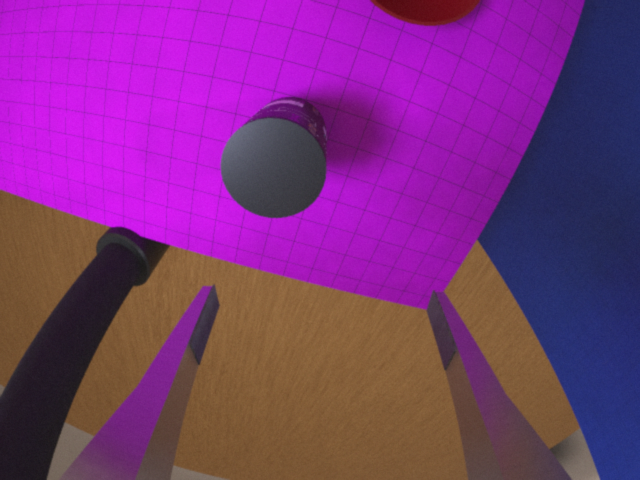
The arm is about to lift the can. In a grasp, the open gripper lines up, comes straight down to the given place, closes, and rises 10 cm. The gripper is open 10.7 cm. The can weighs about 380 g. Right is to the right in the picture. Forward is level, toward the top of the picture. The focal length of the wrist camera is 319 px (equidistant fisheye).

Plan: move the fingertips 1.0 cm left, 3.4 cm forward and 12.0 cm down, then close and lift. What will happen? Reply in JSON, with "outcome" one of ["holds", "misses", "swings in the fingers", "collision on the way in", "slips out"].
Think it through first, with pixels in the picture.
Open fingertips: (242, 154) and (381, 157)
Their height above the table: 8.1 cm
Way in: a finger hits the can at (231, 157).
Answer: {"outcome": "collision on the way in"}

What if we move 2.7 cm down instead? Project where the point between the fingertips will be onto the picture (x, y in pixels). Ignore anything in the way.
(324, 265)

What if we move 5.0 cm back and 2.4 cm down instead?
(323, 330)
